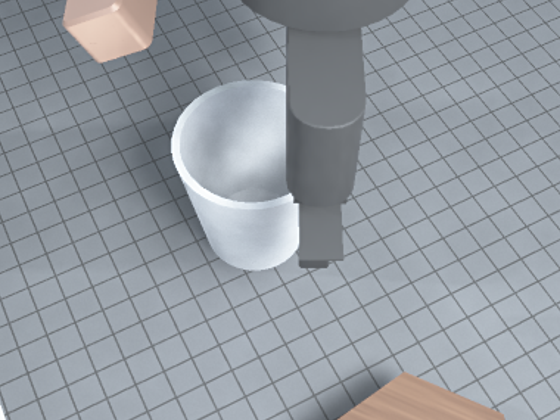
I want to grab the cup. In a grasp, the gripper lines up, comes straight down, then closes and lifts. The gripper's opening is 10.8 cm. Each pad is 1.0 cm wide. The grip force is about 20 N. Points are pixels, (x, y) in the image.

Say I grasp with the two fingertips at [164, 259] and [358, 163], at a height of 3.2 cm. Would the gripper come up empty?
No
